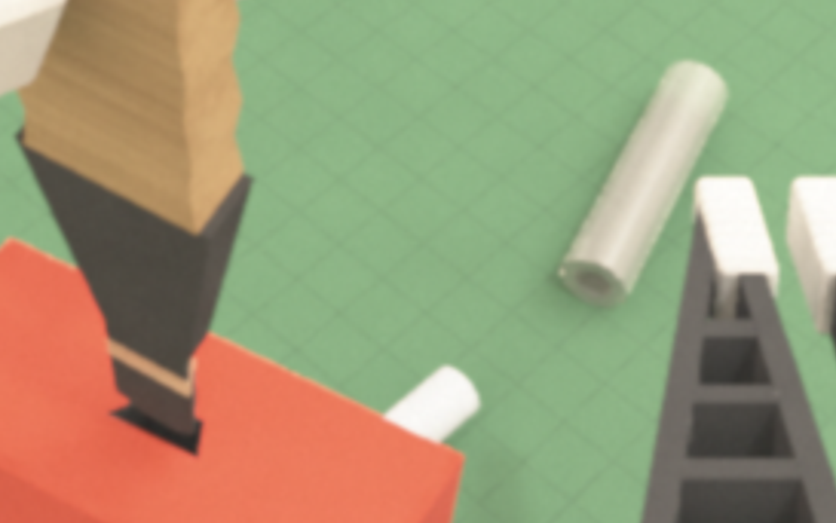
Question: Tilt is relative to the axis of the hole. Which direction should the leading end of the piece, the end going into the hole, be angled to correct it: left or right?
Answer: left

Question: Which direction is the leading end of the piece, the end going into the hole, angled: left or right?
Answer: right

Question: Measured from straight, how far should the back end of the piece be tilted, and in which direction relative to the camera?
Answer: 17°, away from the camera

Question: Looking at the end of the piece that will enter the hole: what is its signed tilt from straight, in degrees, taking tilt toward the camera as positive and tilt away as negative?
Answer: -17°

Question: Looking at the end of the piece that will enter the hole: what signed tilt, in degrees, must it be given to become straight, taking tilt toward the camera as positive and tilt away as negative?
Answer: 17°
